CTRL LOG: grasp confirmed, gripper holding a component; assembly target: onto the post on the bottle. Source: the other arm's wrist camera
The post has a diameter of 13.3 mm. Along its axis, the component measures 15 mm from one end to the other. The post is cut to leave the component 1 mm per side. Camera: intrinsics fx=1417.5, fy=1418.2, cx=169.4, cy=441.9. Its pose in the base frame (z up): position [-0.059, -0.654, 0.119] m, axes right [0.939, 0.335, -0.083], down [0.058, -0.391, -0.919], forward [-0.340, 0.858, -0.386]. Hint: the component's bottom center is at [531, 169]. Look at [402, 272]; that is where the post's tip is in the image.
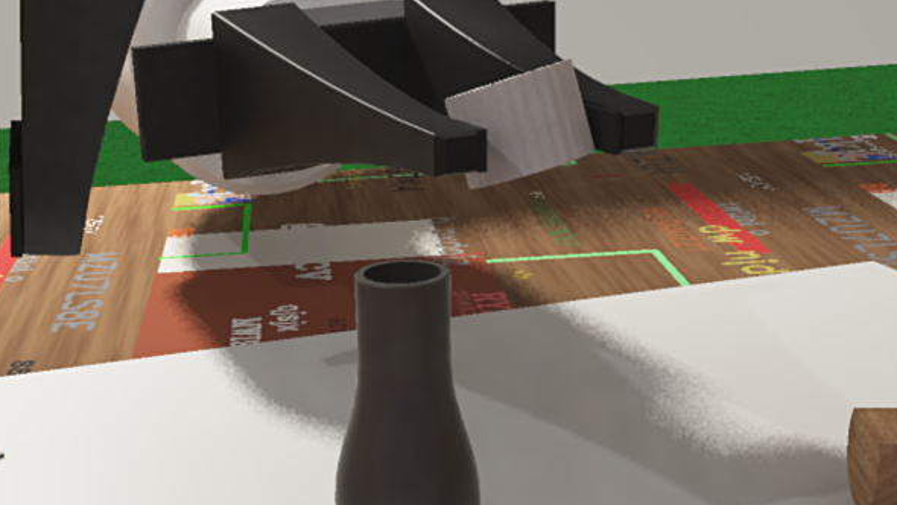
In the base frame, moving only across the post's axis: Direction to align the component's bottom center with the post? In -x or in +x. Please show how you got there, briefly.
Move right ≈ -19.0 mm, along [0.99, 0.15, 0.00]
Move away from the camera ≈ -40.0 mm, along [-0.15, 0.99, 0.00]
x: -19.0 × 0.99 + -40.0 × -0.15 = -12.8 mm
Final answer: -x
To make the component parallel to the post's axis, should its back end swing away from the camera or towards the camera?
Towards
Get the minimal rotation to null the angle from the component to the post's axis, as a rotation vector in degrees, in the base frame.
[7, 16, 0]
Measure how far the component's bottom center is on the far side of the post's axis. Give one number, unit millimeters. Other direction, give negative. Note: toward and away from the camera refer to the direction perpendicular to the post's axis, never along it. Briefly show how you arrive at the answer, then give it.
Bottom at [531, 169], post at [402, 272]
Gap along the axis ≈ 4.8 mm
Pushed straight on, it lands at [530, 198]
Its miss has a component of 69.3 px away from the camera
Scale that way ≈ 1.73 px/mm
Offset = 69.3 / 1.73 = 40.1 mm
Final answer: 40.1
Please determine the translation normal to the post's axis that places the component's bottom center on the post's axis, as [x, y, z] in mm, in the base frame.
[-12.8, -42.4, 0.0]
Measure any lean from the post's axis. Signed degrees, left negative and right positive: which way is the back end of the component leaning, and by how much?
-15°
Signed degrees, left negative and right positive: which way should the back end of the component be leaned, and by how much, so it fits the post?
+15°
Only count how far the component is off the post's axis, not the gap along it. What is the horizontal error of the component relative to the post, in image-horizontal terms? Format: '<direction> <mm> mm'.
right 19.0 mm
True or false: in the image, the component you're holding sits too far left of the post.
False
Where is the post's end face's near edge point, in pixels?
[400, 286]
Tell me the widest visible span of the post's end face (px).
96
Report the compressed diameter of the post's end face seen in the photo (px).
27
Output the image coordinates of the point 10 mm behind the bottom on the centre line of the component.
[515, 109]
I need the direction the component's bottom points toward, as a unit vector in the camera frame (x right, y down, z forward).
[0.31, 0.94, 0.17]
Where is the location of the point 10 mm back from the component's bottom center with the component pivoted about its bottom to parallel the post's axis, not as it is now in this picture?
[532, 106]
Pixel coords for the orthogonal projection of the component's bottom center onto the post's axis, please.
[401, 239]
